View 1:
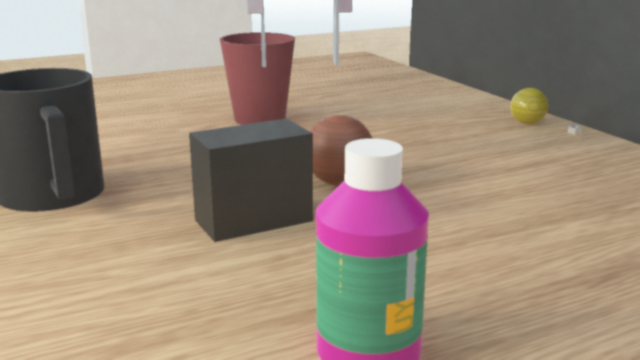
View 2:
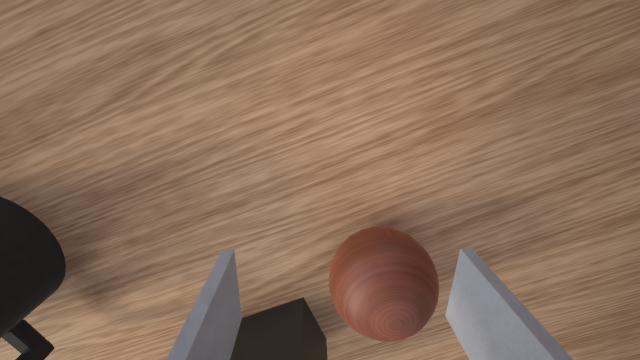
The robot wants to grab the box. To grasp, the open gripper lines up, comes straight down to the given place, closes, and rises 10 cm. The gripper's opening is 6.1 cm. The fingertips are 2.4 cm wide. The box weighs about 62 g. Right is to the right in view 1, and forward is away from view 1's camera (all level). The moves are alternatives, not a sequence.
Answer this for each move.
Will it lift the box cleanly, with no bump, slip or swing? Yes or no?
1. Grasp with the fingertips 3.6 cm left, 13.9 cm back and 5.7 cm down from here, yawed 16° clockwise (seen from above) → No
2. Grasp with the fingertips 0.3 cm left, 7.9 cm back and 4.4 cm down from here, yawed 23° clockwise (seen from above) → No
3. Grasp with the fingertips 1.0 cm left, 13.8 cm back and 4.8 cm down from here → No
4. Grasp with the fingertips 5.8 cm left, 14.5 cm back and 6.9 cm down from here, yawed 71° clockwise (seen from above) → Yes
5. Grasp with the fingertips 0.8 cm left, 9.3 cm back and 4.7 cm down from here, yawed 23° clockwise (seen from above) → No
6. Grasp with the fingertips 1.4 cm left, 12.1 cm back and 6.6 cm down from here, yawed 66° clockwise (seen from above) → Yes
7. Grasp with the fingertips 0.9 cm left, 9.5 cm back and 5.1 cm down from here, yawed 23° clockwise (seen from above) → No
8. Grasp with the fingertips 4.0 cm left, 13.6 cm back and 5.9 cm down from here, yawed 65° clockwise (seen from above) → Yes
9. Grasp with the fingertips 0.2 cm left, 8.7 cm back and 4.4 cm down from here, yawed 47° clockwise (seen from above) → No
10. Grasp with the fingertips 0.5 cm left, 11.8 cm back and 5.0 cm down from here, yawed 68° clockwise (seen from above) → Yes
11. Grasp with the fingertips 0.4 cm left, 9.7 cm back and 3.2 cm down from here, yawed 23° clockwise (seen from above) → No
